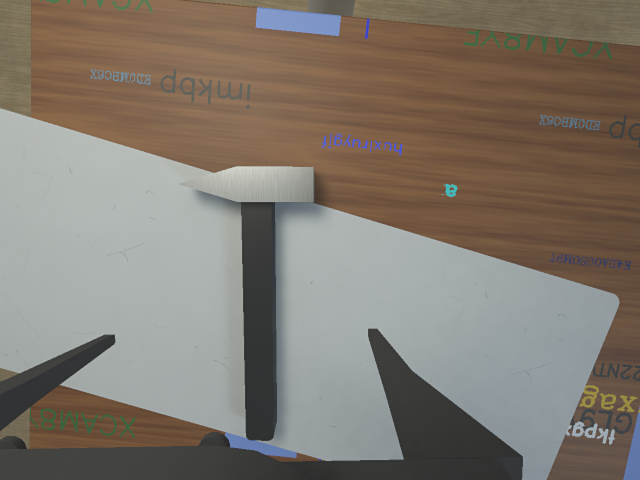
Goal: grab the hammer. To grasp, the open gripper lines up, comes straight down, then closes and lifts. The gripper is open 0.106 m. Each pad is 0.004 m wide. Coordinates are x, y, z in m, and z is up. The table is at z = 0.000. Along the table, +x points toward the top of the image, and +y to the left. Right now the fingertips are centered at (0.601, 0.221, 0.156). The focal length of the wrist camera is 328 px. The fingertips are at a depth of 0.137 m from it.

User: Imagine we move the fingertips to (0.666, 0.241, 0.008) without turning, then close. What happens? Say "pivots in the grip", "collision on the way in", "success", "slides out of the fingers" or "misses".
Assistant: success
